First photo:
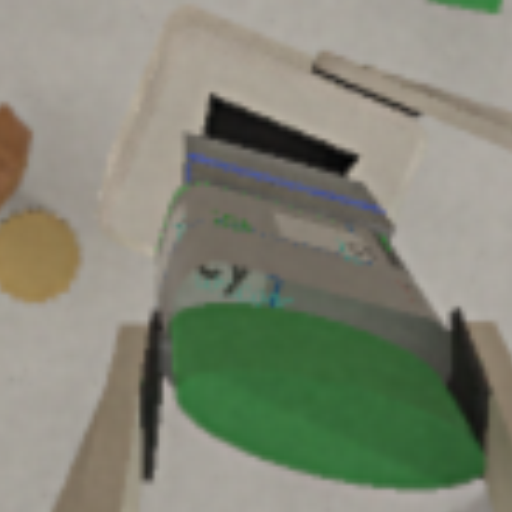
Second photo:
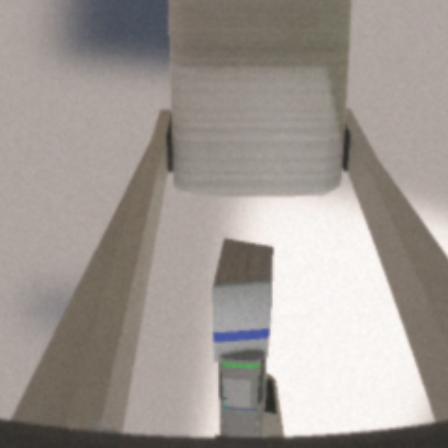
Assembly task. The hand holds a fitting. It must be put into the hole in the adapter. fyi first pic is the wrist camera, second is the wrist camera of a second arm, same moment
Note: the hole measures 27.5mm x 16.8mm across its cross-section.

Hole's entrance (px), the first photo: [265, 170]
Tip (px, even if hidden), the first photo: [257, 208]
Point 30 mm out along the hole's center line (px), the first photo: [279, 207]
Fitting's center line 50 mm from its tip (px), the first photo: [291, 307]
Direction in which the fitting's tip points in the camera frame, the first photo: [-0.06, -0.11, 0.99]
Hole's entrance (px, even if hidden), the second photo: [246, 157]
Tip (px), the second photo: [245, 261]
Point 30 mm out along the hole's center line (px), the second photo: [244, 251]
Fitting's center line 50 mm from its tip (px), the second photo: [244, 379]
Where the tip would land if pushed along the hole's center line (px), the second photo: [247, 151]
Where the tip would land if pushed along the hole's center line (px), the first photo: [244, 164]

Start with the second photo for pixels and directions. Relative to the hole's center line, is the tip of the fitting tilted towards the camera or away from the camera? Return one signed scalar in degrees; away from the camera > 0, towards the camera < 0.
1

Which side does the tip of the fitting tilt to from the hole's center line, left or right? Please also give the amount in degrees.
Left, 1°

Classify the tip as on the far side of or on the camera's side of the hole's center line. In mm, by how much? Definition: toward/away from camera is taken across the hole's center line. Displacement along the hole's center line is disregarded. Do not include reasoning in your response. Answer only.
Far side, 3.8 mm

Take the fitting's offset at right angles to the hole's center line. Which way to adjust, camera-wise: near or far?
Near.

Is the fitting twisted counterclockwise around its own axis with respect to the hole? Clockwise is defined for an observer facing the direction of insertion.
Yes

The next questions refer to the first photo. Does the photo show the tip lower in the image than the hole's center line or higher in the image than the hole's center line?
Higher
